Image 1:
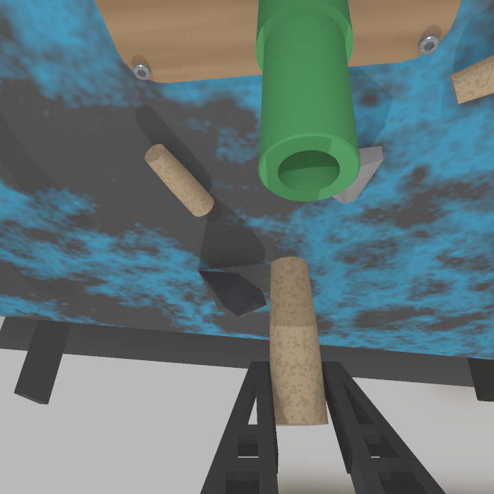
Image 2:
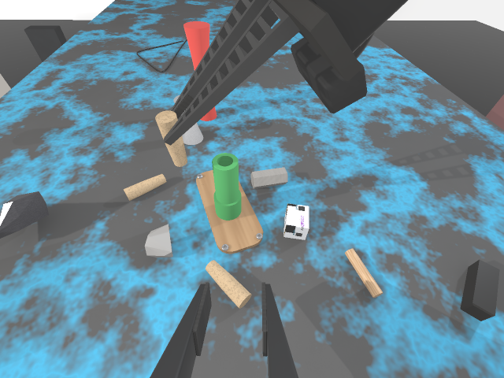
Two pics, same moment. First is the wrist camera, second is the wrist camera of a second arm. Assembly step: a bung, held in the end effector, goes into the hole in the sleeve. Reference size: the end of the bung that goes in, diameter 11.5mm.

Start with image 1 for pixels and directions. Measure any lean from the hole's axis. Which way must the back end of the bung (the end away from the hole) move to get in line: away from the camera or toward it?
Toward it
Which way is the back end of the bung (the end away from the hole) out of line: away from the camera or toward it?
Away from the camera
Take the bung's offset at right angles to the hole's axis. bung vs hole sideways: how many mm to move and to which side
4.7 mm, right
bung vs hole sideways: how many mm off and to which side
4.7 mm, left
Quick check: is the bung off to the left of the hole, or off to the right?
It's off to the left.
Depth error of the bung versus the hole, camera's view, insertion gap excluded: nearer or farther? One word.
farther
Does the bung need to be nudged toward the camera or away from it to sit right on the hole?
Toward it
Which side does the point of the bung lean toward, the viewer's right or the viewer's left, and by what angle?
The viewer's left, 3.1°
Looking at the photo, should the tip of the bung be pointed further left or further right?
It should be pointed further right.
